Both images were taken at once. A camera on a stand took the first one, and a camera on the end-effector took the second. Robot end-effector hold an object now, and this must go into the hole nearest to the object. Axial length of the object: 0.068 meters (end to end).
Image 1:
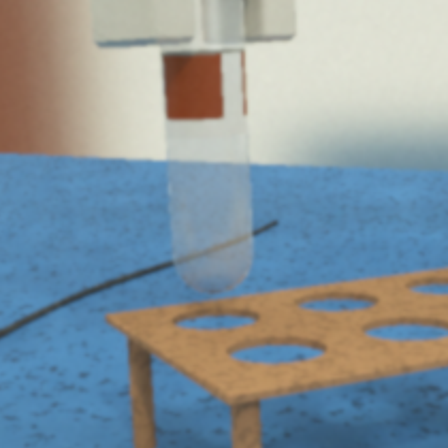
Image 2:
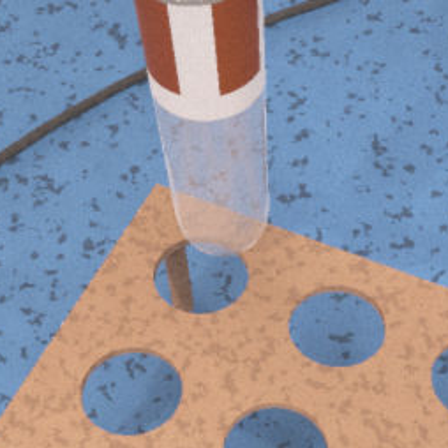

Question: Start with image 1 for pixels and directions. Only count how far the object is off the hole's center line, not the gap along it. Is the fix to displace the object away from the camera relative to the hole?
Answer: No
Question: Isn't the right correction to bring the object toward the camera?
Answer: Yes
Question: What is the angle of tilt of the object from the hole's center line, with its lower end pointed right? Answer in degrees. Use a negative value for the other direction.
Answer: 0
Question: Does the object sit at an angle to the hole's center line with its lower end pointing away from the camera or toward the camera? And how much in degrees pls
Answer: away, 2°
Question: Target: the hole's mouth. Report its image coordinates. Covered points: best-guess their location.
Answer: (216, 318)
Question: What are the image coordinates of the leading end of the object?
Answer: (214, 291)
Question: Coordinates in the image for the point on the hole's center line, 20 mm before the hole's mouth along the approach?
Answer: (211, 223)
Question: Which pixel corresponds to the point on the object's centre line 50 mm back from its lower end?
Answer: (202, 50)
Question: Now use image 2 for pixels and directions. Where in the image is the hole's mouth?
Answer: (201, 274)
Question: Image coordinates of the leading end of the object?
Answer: (225, 239)
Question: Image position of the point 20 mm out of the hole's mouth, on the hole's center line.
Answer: (191, 192)
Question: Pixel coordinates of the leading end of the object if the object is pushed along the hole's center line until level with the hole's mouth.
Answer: (226, 255)
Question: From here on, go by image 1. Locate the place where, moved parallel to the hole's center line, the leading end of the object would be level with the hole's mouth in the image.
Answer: (215, 311)
